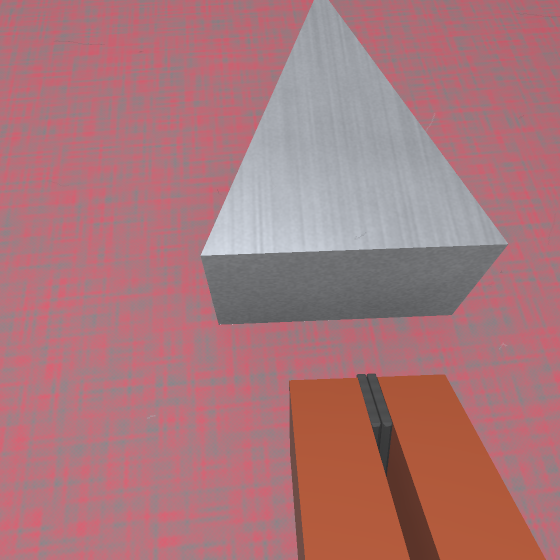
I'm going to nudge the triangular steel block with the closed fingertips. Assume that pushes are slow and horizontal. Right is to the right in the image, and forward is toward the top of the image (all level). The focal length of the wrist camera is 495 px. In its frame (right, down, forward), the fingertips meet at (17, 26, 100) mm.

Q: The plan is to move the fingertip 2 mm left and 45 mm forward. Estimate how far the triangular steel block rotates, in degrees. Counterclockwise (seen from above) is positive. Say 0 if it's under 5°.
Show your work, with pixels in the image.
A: The push goes from (363, 409) to (338, 225).
In the image, it goes mostly up.
The center of mass is at (332, 191). Projected to the push's height, it's at (334, 180).
The push's line passes through the center of mass.
Pushing up, through the center of mass, slides it with almost no turn.
Answer: 0

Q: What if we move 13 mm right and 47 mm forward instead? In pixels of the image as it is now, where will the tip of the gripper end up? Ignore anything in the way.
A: (401, 216)

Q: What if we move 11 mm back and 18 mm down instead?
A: (354, 474)
